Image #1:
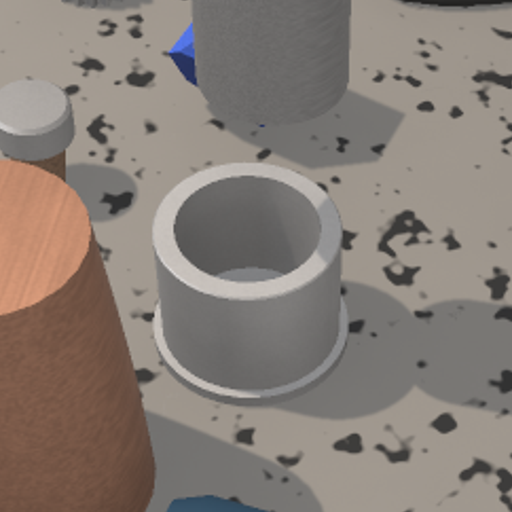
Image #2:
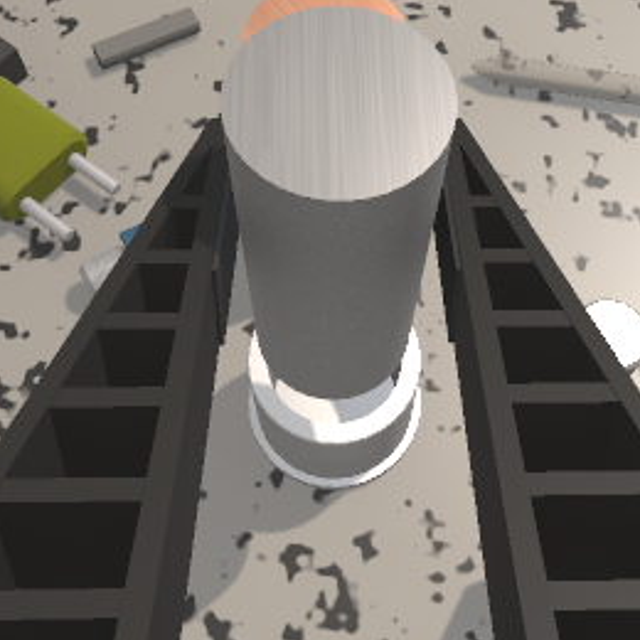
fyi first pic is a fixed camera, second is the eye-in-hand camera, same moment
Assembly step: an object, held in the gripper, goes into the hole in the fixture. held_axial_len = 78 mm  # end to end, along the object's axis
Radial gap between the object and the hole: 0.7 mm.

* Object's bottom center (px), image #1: [272, 74]
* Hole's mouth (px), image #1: [247, 227]
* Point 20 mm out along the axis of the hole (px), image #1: [245, 159]
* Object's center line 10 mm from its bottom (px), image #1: [272, 33]
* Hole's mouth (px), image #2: [334, 357]
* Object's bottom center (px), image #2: [333, 324]
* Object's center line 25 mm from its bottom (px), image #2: [334, 271]
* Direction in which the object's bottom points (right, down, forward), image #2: [-0.04, 0.51, 0.86]
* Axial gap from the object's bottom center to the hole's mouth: 38.6 mm
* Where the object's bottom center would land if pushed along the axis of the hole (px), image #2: [334, 388]
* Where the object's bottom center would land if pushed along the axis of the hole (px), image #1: [275, 211]
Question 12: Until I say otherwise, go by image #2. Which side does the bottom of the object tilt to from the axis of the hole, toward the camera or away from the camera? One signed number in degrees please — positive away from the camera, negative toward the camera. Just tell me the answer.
1
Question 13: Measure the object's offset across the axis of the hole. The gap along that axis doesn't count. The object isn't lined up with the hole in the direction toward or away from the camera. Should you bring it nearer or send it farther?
Farther
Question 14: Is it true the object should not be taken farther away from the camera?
No
